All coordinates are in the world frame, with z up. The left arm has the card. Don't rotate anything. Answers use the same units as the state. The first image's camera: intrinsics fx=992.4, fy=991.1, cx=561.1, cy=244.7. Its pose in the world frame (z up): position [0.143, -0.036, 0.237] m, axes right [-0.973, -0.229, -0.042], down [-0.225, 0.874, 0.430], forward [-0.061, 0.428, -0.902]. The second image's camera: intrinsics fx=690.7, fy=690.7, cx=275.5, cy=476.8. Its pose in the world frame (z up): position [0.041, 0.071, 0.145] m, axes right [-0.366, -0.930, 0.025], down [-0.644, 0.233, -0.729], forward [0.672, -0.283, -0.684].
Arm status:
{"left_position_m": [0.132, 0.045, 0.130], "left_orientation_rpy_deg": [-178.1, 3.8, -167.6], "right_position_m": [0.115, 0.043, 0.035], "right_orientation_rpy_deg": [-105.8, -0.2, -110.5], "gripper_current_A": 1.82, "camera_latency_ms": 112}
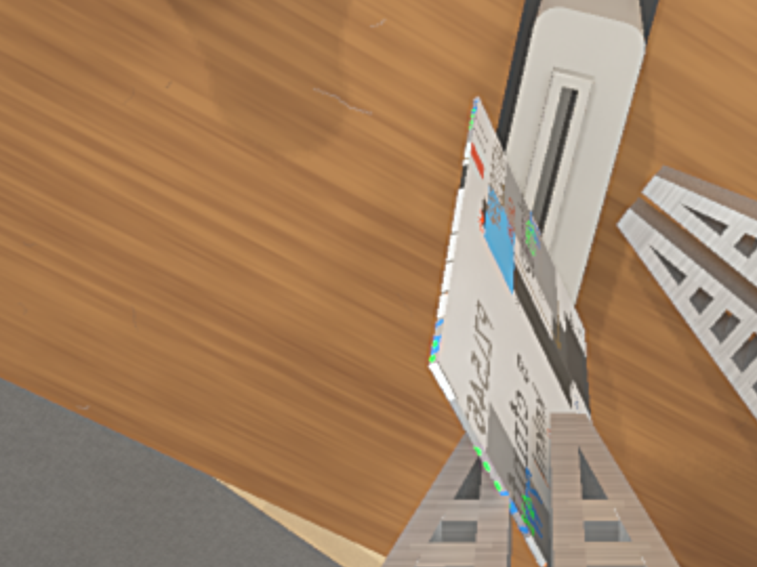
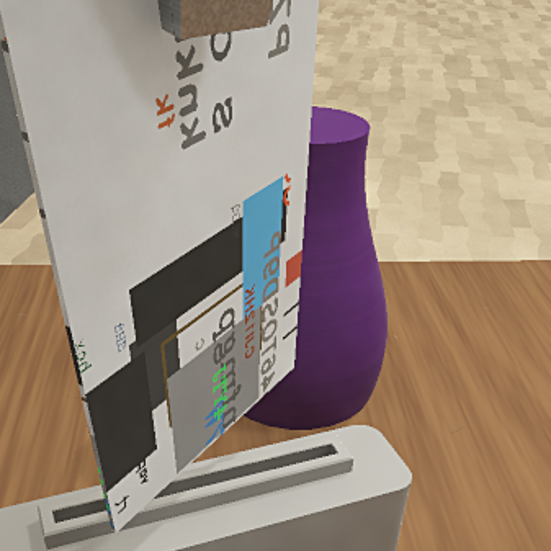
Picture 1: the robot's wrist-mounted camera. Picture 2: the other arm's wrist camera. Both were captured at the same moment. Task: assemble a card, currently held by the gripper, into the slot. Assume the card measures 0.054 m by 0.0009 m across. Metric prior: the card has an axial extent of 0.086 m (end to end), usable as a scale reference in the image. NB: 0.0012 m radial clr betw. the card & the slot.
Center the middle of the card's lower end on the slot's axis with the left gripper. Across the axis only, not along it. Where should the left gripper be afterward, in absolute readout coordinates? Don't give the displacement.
[0.131, 0.048, 0.130]

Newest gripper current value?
1.82 A

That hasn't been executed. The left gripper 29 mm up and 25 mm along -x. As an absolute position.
[0.107, 0.045, 0.159]
